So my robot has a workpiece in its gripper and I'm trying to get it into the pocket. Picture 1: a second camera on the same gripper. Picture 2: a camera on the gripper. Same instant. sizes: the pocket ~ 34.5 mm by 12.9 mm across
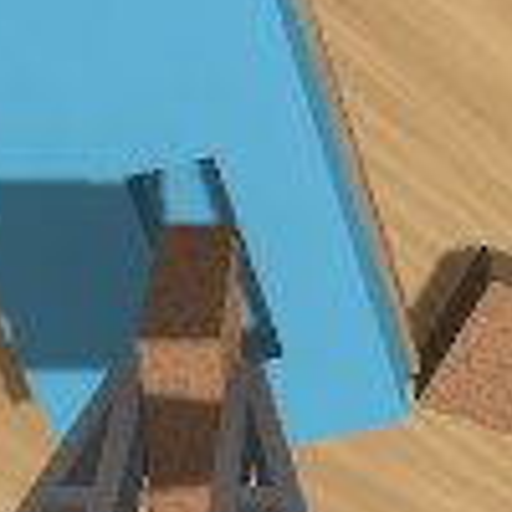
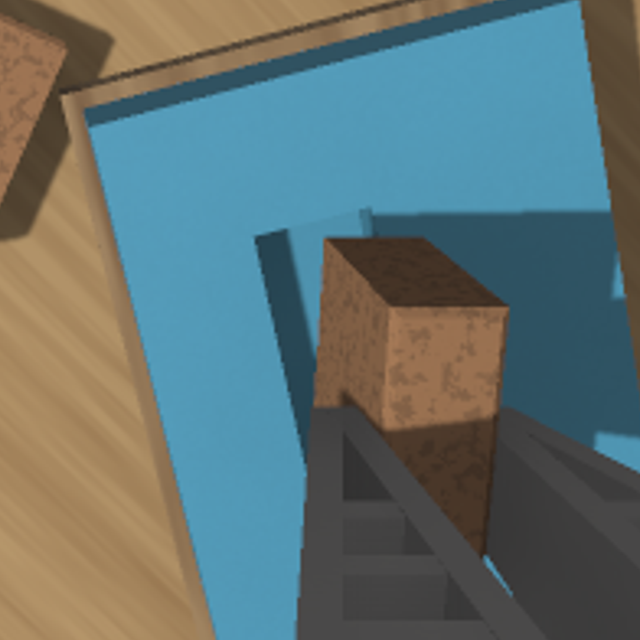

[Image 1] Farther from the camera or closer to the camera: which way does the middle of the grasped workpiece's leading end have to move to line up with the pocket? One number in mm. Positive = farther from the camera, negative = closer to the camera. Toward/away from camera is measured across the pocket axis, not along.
-1.6
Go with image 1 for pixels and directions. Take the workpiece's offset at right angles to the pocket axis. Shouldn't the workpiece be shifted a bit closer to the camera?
Yes
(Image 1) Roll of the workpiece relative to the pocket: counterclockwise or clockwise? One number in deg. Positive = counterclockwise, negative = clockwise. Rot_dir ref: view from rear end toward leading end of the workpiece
-15
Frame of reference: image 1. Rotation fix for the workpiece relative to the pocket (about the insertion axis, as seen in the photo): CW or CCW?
CCW
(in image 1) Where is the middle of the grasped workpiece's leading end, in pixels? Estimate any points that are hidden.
(203, 318)
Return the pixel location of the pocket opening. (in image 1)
(206, 269)
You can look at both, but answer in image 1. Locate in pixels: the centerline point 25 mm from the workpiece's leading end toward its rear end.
(185, 439)
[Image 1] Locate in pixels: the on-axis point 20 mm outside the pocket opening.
(193, 355)
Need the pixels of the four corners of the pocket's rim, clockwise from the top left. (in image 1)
(123, 177), (214, 155), (285, 356), (200, 374)
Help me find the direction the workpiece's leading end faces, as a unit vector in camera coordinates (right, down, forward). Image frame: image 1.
[0.00, -0.46, 0.89]
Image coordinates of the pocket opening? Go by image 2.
(343, 368)
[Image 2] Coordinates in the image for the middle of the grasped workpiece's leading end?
(361, 382)
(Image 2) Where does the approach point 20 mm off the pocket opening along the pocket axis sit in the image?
(390, 433)
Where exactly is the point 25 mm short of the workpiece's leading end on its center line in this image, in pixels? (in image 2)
(430, 475)
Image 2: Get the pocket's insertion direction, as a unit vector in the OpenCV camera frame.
[0.00, -0.27, 0.96]
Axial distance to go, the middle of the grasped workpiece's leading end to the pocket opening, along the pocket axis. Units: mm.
9.5 mm
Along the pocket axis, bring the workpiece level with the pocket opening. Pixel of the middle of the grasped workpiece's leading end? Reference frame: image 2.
(340, 354)
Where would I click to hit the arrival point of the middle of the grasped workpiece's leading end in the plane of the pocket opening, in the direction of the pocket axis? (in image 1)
(210, 279)
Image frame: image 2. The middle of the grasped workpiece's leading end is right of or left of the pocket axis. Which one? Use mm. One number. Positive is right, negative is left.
-0.4
